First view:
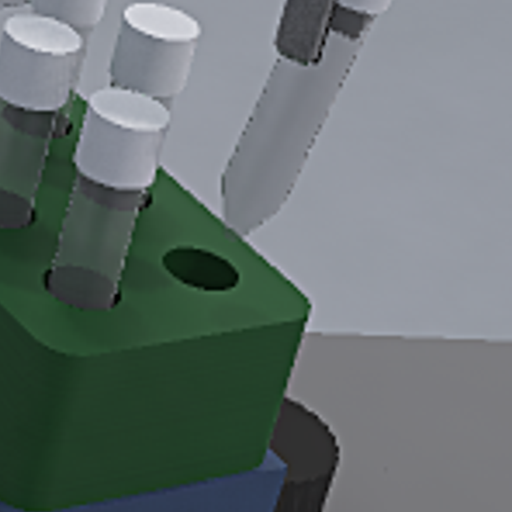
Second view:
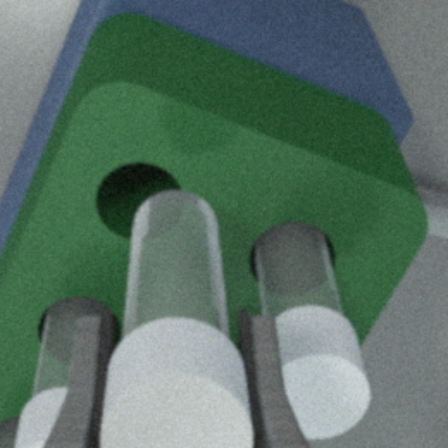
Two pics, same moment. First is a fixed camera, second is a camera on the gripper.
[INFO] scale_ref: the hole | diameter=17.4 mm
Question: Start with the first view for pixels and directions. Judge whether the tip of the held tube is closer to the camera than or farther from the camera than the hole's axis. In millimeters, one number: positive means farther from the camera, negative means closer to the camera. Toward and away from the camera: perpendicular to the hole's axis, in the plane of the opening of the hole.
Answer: -9.1

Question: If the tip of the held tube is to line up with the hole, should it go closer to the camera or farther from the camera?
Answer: farther

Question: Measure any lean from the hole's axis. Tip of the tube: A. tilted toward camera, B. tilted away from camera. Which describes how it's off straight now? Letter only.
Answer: B

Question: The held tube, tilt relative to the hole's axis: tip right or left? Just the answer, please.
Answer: left

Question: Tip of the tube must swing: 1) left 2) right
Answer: 2
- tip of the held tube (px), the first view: (231, 236)
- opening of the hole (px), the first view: (200, 268)
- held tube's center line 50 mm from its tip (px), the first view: (319, 52)
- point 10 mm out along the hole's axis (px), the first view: (211, 230)
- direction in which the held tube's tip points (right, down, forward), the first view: [-0.28, 0.83, 0.48]
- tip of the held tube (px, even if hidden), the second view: (175, 204)
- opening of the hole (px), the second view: (139, 202)
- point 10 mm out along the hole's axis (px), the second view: (138, 227)
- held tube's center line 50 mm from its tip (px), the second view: (175, 324)
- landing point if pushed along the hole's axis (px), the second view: (175, 168)
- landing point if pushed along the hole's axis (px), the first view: (214, 294)

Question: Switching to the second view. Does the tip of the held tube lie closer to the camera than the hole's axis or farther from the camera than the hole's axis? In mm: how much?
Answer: closer, 7.6 mm

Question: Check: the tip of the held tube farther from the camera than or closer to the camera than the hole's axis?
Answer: closer

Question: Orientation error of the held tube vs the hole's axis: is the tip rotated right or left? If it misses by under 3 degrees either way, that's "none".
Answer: none
